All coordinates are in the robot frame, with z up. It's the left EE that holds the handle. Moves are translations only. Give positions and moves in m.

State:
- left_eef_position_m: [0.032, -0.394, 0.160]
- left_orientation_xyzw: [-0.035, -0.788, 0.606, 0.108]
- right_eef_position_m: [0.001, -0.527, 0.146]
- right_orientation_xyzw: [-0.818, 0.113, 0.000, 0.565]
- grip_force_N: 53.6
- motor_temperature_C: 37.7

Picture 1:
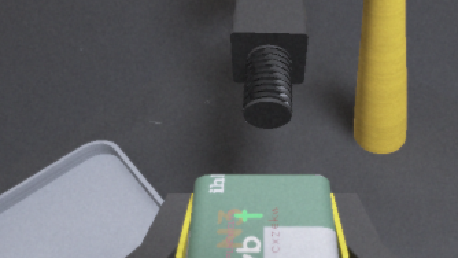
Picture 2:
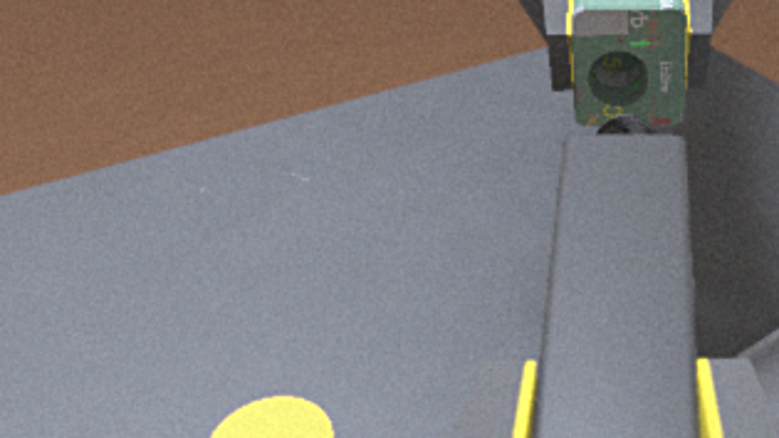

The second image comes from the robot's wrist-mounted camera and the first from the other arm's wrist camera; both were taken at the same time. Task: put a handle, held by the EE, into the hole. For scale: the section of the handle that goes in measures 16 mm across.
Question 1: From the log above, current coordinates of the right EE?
[0.001, -0.527, 0.146]

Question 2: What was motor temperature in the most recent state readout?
37.7 C

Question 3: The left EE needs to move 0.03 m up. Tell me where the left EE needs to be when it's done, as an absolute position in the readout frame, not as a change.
[0.032, -0.394, 0.190]
